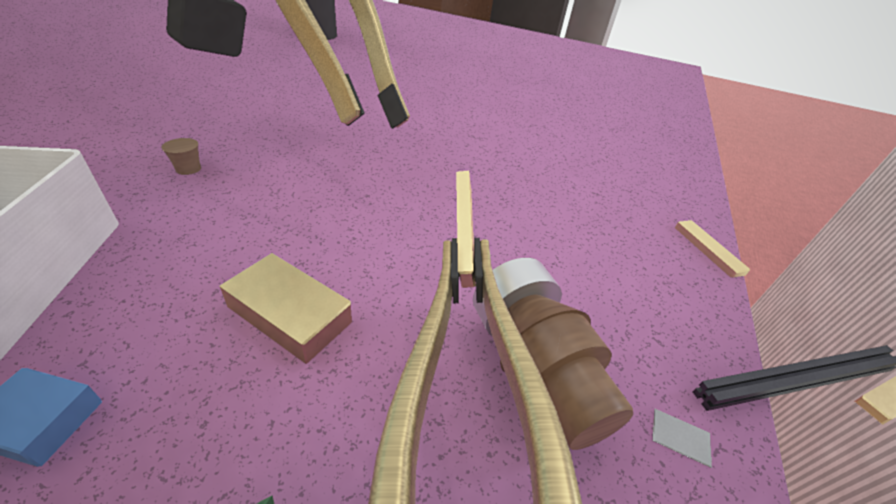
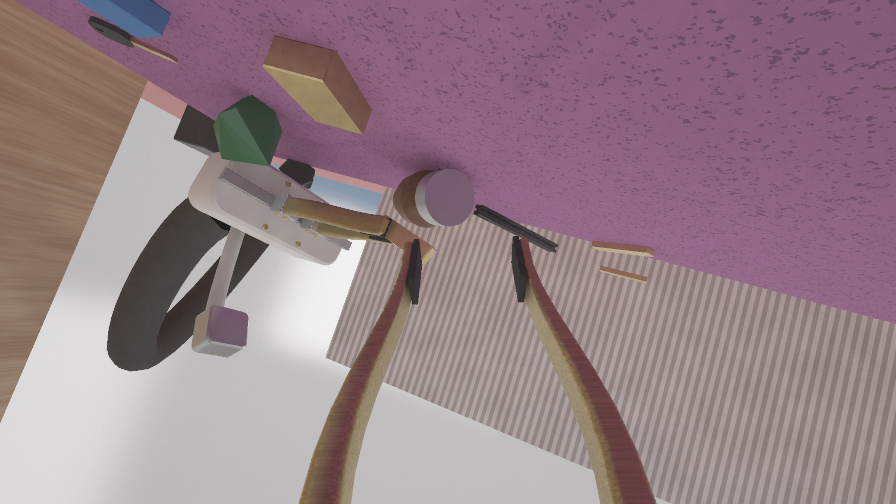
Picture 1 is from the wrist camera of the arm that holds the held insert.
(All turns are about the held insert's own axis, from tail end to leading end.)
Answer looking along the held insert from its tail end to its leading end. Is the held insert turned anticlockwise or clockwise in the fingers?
Anticlockwise
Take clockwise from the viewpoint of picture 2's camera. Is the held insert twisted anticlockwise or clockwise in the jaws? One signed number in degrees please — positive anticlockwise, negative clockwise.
-5
